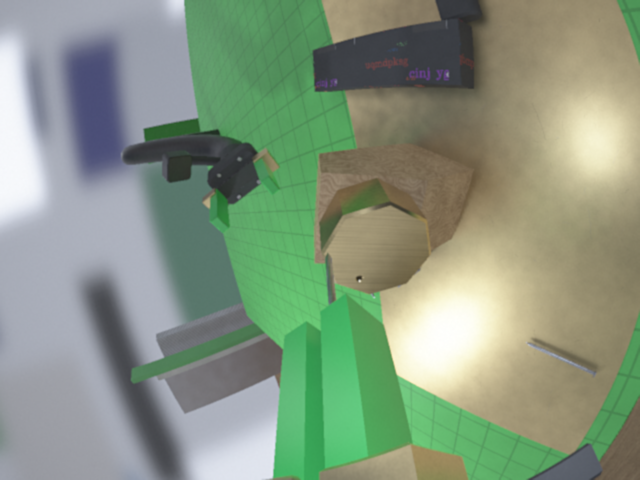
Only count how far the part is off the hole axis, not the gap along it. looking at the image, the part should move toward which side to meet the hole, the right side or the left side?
the right side
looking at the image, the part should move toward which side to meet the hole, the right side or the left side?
the right side
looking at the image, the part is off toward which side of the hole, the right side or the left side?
the left side
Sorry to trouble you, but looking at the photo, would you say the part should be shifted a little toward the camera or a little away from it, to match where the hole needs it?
away
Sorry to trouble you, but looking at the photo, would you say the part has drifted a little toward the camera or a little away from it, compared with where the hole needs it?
toward
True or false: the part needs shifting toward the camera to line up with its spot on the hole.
False
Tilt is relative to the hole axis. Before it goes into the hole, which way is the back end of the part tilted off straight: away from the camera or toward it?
The back end is tilted 5.6° toward the camera.
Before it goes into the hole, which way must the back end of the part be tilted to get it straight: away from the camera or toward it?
The back end must be tilted 5.6° away from the camera.
